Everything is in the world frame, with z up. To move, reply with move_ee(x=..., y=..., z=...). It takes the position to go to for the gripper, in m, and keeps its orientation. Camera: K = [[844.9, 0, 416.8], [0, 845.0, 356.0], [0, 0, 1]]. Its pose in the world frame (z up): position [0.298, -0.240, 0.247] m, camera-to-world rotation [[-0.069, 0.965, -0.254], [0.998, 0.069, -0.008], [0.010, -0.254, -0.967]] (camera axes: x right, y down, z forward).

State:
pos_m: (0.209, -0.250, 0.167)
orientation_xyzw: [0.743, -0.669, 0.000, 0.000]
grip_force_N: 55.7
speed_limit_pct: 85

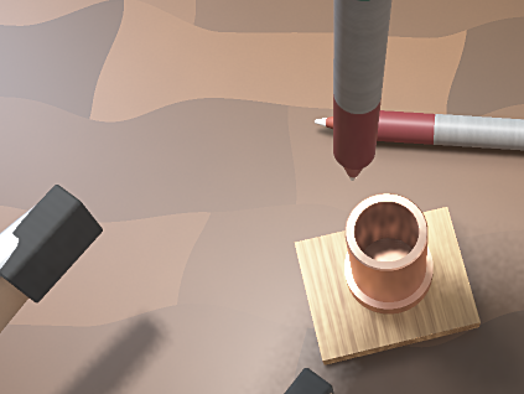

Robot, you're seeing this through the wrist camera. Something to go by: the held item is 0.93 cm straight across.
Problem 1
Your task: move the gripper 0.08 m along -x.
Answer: move_ee(x=0.129, y=-0.250, z=0.167)
